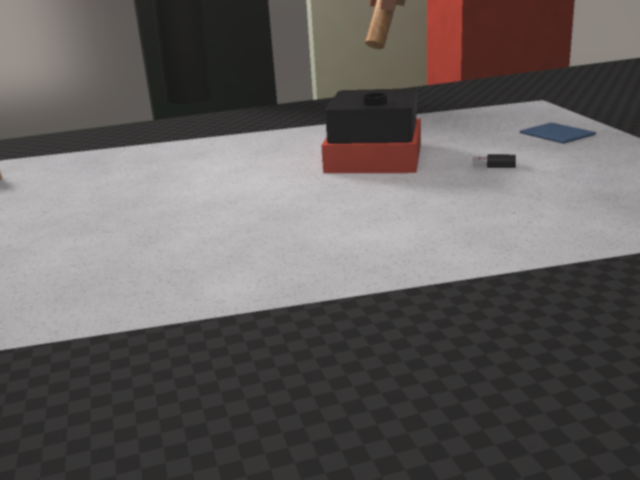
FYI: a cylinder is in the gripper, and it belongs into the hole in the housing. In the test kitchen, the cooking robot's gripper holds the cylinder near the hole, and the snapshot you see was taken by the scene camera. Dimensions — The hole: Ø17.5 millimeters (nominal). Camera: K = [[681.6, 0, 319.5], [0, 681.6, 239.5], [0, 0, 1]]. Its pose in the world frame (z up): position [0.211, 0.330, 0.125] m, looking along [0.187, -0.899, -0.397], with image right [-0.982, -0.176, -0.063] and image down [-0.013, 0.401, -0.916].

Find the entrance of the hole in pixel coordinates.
[374, 95]
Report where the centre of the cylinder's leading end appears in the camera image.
[374, 44]
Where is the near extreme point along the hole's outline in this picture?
[374, 97]
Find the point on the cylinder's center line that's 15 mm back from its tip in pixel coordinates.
[379, 27]
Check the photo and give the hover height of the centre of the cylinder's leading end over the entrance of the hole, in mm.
42
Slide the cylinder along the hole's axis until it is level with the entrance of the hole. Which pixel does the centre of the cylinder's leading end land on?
[376, 96]
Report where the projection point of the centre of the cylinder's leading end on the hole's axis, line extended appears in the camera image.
[373, 43]
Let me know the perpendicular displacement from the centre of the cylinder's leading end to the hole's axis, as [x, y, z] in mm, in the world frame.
[1.9, -7.6, 0.0]
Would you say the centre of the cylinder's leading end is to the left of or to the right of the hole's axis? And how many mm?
1 mm right
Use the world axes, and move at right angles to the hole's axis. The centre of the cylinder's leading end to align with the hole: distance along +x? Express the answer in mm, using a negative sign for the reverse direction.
2
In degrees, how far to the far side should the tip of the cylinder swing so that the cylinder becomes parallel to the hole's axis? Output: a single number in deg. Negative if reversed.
30
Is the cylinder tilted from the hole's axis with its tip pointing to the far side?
No
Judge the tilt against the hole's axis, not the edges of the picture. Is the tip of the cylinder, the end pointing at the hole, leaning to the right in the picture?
No
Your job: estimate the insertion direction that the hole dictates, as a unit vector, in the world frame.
[0.00, 0.00, -1.00]
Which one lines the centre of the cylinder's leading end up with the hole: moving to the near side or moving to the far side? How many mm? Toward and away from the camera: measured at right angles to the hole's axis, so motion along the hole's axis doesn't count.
Can't tell exactly from this view: somewhere between 3 mm to the far side and 21 mm to the far side. A closer look or another angle would help.
